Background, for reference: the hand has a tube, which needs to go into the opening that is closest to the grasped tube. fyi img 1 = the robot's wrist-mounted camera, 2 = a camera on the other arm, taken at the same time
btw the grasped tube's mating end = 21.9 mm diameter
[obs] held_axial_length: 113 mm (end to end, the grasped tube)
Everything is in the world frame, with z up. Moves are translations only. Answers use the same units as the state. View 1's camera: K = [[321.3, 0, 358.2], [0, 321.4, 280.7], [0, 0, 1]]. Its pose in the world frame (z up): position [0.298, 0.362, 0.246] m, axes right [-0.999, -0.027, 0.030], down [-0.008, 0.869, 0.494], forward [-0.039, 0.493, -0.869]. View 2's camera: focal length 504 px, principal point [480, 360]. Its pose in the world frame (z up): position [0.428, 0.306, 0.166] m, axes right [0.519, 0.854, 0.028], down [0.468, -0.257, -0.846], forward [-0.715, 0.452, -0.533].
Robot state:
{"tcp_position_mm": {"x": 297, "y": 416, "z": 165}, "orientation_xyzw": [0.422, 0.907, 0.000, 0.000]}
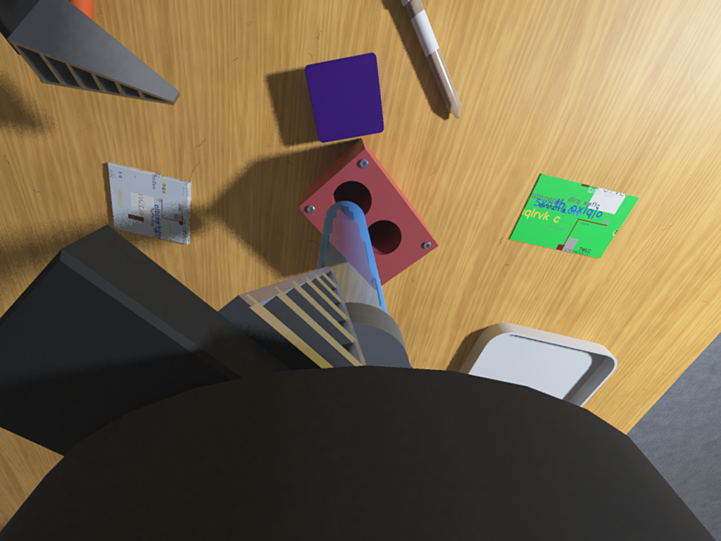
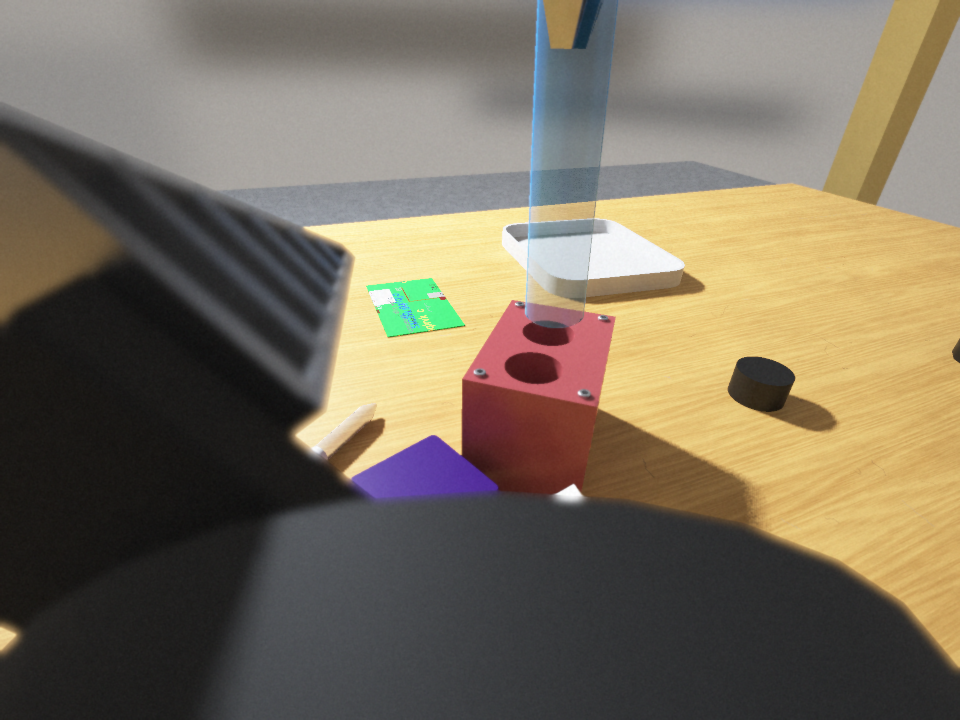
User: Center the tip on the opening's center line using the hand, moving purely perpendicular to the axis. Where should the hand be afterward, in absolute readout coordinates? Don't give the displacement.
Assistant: {"x": 293, "y": 412, "z": 165}
